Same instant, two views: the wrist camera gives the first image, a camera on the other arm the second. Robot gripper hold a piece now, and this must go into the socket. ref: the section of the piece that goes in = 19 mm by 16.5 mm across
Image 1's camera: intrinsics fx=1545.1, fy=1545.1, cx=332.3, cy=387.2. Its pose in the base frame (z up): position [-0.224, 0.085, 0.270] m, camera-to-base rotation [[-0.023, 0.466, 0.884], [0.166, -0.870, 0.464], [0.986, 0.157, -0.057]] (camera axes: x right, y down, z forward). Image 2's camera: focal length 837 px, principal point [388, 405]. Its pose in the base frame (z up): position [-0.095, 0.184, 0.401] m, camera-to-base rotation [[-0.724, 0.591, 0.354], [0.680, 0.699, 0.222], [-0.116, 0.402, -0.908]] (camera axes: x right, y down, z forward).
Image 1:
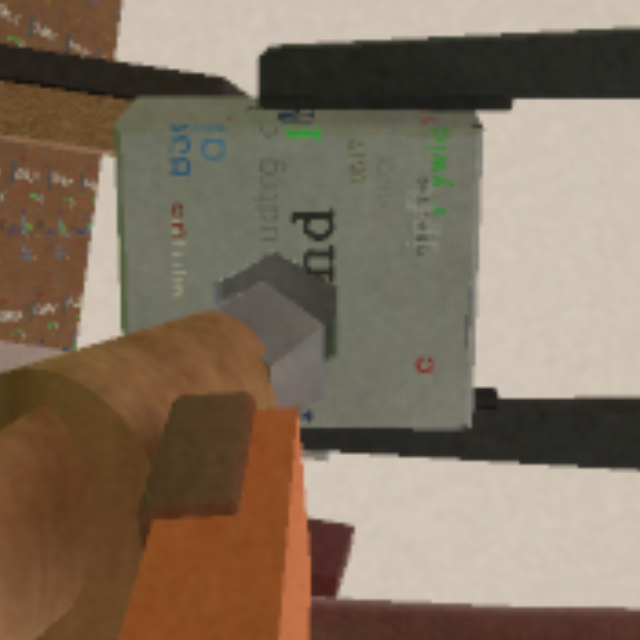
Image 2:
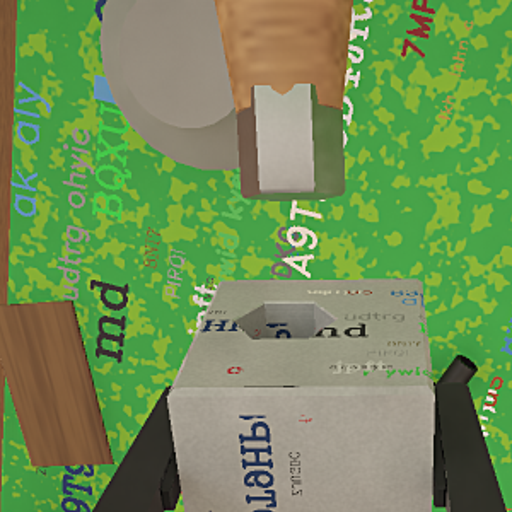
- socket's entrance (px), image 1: [274, 320]
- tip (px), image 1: [266, 350]
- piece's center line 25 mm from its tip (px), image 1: [178, 415]
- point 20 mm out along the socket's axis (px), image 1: [268, 363]
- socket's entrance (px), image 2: [284, 319]
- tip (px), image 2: [293, 197]
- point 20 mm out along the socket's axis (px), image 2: [277, 219]
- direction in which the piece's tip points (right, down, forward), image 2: [0.03, 0.99, 0.15]
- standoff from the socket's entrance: 24.0 mm
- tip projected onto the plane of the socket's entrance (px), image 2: [300, 318]
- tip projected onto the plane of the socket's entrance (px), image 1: [273, 299]
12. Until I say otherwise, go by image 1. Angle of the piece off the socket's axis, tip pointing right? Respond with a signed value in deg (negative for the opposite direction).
20
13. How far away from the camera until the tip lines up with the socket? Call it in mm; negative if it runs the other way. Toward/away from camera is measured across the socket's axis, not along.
3.1
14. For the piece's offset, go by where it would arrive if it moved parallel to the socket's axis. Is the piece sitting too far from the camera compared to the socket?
No
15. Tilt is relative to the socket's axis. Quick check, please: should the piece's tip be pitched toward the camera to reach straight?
No
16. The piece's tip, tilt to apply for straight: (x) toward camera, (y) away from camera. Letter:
y
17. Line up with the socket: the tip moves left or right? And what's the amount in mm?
0.6 mm right
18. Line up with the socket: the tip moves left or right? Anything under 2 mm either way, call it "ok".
ok
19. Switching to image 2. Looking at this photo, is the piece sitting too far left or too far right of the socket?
It's sitting too far right.
